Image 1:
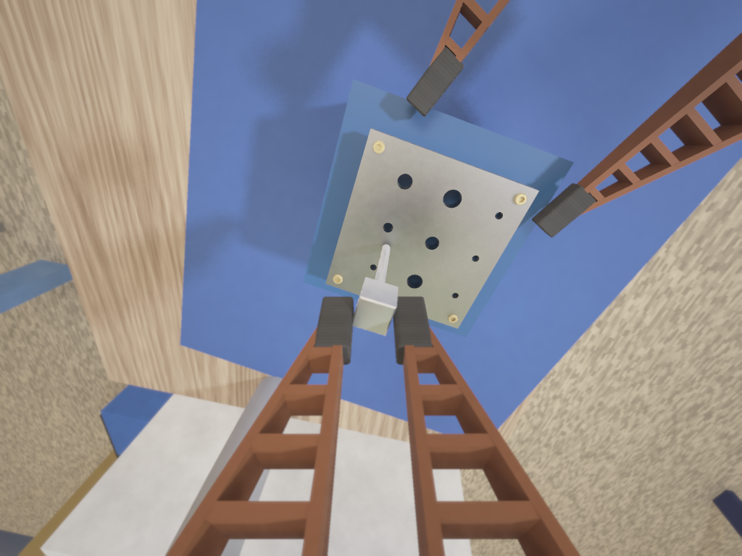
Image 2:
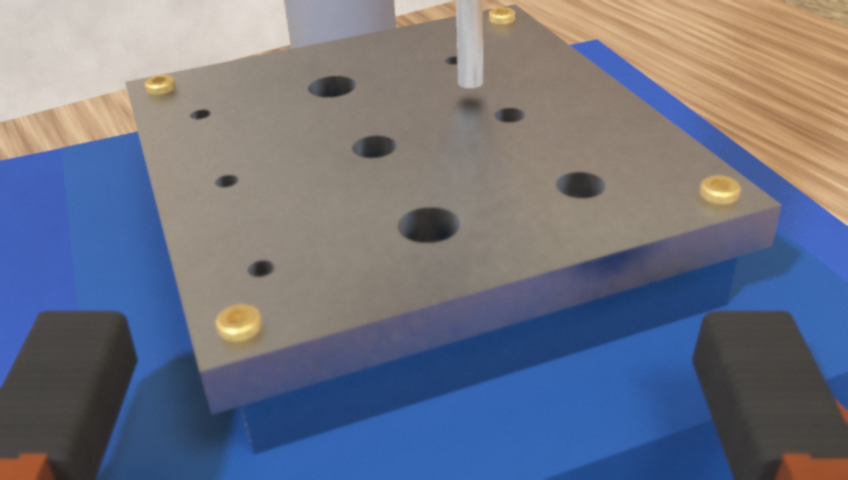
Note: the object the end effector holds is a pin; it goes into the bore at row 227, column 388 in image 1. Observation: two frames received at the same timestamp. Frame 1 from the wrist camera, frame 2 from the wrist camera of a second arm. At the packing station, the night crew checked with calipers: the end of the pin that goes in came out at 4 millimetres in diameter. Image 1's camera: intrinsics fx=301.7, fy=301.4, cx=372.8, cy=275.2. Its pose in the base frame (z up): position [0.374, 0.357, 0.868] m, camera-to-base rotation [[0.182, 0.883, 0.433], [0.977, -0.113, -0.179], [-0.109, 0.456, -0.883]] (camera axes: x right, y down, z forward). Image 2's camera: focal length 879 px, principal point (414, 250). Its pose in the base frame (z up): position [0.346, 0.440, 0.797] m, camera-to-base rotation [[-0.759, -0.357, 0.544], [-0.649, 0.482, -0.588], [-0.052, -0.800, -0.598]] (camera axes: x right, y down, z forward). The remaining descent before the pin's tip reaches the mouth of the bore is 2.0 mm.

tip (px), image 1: (386, 248)
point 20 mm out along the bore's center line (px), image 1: (384, 242)
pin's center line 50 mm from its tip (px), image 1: (375, 304)
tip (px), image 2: (470, 82)
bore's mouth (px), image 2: (509, 115)
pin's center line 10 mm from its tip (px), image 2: (469, 23)
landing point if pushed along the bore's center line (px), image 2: (470, 93)
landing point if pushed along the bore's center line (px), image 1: (386, 246)
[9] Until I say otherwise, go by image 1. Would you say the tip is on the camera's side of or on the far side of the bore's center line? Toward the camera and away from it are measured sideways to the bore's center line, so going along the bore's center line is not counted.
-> far side
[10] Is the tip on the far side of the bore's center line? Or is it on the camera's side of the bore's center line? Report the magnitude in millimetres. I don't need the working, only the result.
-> far side, 10 mm
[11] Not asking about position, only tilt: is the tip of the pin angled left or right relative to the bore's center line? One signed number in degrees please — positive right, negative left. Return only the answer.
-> 0.0
